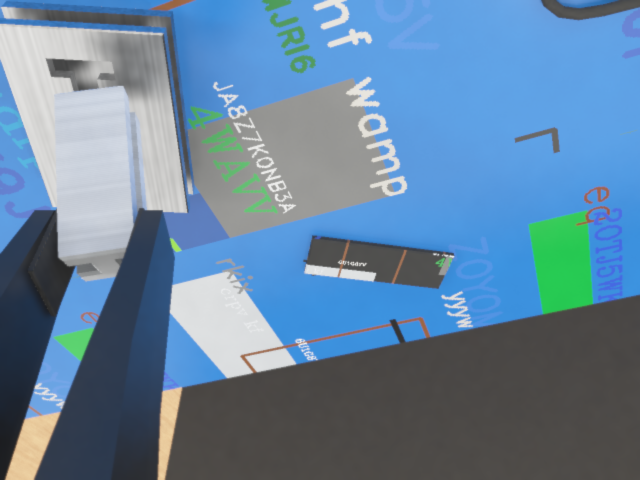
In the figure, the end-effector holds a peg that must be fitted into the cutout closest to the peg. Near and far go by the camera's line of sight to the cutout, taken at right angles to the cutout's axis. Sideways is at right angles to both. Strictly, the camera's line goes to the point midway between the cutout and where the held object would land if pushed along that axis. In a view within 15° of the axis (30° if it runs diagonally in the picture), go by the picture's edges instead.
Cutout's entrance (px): (85, 88)
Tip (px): (99, 106)
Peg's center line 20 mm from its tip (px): (102, 171)
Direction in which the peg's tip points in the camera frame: [-0.18, -0.92, 0.35]
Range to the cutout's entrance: 19.1 cm
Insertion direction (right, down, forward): [-0.01, -0.71, 0.70]
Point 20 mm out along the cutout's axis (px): (64, 129)
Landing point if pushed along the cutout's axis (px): (109, 85)
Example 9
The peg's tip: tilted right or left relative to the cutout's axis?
Left
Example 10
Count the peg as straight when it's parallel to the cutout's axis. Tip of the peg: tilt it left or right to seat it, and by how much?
Right by 22°
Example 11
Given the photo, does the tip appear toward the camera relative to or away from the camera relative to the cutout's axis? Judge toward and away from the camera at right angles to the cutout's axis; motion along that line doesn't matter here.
Toward
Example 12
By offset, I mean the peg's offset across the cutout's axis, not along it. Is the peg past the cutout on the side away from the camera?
No
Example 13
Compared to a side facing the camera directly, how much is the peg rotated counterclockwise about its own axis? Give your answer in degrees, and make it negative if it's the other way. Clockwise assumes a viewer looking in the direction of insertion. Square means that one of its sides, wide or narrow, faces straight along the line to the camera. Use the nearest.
15
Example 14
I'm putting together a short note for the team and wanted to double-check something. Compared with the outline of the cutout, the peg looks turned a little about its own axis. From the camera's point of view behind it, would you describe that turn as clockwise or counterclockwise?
Counterclockwise
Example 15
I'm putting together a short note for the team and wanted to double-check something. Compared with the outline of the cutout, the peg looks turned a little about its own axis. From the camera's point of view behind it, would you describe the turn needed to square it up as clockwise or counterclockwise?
Clockwise
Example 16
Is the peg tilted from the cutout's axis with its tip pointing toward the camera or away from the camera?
Toward
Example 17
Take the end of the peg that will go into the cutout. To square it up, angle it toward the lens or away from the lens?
Away from the lens
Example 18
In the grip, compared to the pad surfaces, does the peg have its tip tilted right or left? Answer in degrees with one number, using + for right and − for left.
-10
